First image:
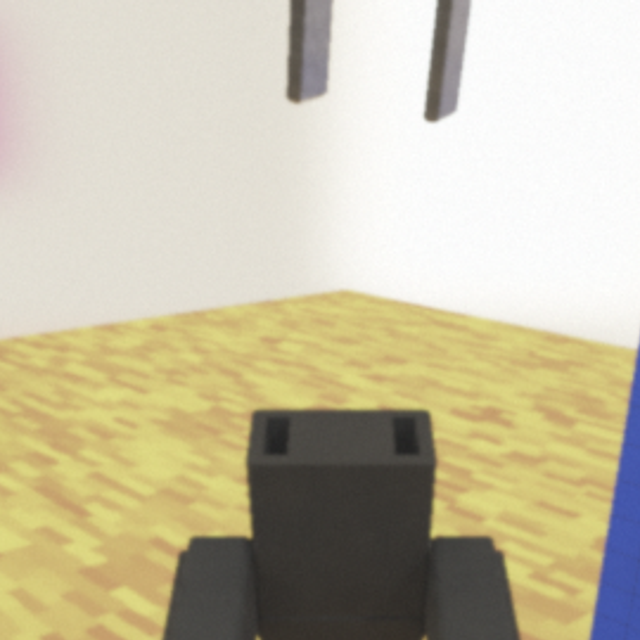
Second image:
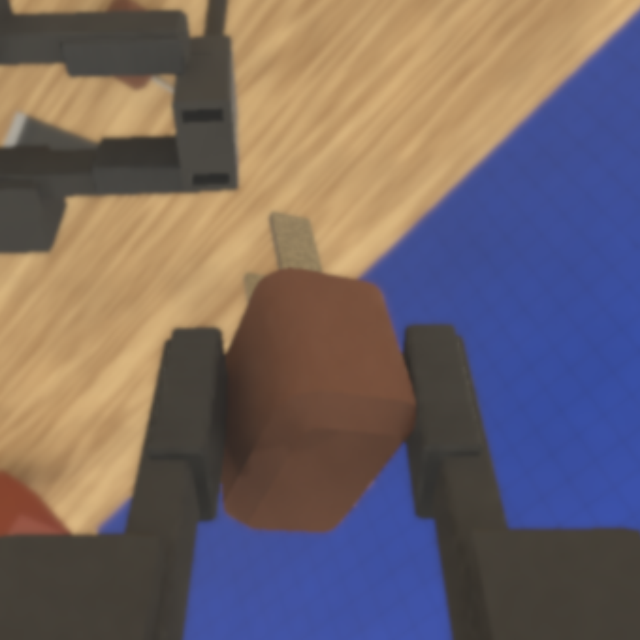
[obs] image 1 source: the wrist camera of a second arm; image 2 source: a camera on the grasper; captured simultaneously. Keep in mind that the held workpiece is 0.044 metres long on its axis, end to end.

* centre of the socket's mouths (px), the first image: (341, 435)
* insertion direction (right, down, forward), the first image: [0.00, 0.77, 0.64]
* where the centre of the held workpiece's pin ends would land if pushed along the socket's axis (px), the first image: (367, 380)
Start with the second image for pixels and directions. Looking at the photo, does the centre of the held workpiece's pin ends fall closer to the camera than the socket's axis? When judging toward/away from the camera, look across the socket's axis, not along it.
no
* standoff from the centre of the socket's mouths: 27 mm
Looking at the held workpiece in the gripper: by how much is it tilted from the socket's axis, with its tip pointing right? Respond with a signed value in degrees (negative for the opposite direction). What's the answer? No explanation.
-5
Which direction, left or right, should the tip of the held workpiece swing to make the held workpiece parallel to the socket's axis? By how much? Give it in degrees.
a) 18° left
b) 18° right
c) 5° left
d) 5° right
d
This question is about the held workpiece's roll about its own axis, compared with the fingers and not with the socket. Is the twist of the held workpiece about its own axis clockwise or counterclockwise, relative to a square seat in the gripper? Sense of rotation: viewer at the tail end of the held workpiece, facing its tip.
clockwise
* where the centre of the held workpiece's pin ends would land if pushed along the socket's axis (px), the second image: (269, 159)
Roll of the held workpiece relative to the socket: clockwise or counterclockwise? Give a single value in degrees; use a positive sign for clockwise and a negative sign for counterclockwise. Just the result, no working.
+22
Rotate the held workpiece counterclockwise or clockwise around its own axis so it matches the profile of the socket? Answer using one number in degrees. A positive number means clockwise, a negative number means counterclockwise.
-22
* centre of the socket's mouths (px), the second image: (206, 148)
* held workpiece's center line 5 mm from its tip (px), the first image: (377, 46)
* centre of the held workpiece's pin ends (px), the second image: (274, 247)
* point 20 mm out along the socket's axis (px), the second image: (203, 211)
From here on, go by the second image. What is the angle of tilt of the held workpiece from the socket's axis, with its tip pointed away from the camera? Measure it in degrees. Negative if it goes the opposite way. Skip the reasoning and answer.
-4
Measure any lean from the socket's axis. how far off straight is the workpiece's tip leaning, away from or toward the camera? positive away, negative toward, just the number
-4°
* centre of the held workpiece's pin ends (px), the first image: (372, 109)
